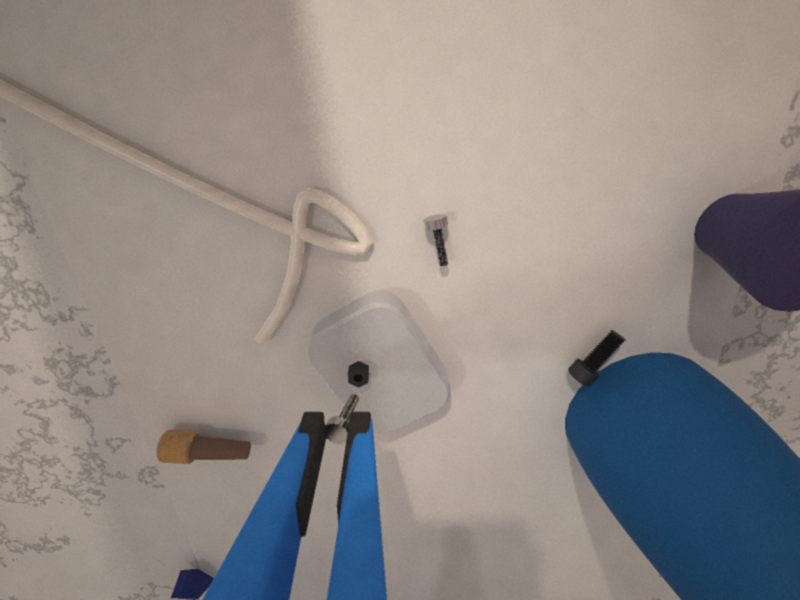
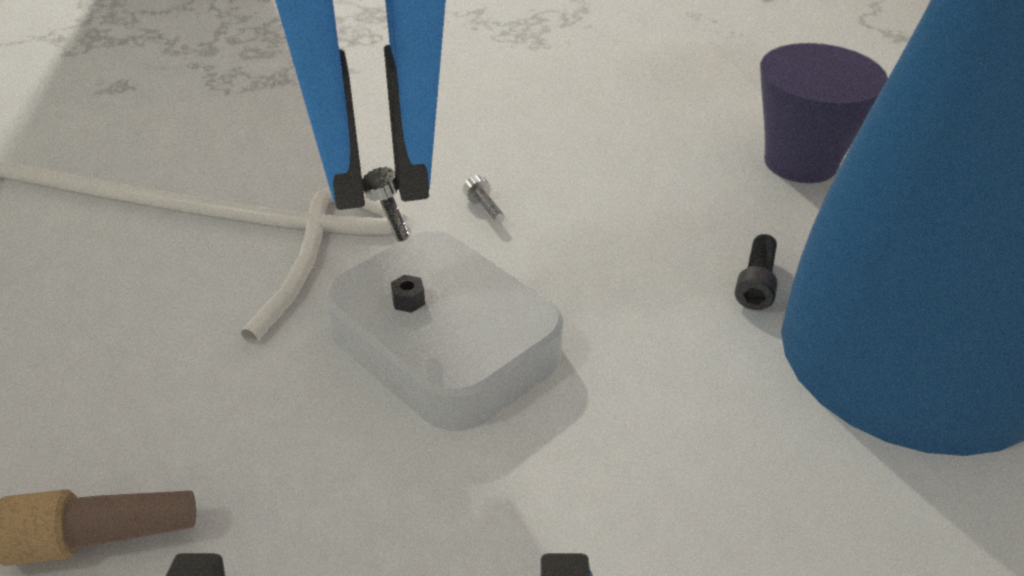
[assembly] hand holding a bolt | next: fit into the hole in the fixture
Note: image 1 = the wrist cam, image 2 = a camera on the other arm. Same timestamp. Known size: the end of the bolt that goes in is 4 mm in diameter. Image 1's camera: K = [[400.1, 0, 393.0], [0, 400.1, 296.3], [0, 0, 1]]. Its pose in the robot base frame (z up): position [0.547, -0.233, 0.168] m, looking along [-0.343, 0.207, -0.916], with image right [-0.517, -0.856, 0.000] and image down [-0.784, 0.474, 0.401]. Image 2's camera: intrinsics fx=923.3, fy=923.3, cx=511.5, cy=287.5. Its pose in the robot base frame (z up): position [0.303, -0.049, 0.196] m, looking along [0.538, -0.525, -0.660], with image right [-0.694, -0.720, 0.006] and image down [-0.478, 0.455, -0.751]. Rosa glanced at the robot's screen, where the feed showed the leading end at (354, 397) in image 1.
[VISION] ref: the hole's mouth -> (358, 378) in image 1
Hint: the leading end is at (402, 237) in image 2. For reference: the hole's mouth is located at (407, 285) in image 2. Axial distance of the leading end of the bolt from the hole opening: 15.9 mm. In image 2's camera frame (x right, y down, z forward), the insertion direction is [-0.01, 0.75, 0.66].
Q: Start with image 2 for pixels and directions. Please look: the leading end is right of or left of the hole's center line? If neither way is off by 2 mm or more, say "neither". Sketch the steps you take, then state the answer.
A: Leading end at (402, 237), hole at (407, 285)
Gap along the axis ≈ 15.9 mm
Pushed straight in, it lands at (406, 281)
Its miss has a component of 0.2 px left
Scale that way ≈ 3.5 px/mm
Offset = 0.2 / 3.5 = 0.1 mm
Final answer: neither
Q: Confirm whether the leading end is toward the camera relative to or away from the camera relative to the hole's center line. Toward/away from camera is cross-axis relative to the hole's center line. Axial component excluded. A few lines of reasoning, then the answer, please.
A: Image 2: leading end at (402, 237), hole at (407, 285)
Image 1: leading end at (354, 397), hole at (358, 378)
Let g be the gap along the axis, d the offset away from image 2's camera, and s the offset to the right in image 2
s ≈ -0.1 mm
In image 2 it looks 13.4 mm out along the axis: 0.76 g + 0.65 d = 13.4
In image 1 it looks 7.6 mm out along the axis: 0.58 g - 0.81 d - 0.06 s = 7.6
Solving: g = 15.9 mm, d = 2.0 mm
Final answer: away
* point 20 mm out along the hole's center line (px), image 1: (353, 407)
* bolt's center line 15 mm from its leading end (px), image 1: (341, 422)
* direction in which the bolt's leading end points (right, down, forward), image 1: [0.23, -0.39, 0.89]
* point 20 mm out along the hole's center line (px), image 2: (402, 230)
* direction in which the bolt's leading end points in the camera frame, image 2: [0.22, 0.69, 0.68]
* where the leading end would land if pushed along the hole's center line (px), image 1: (358, 374)
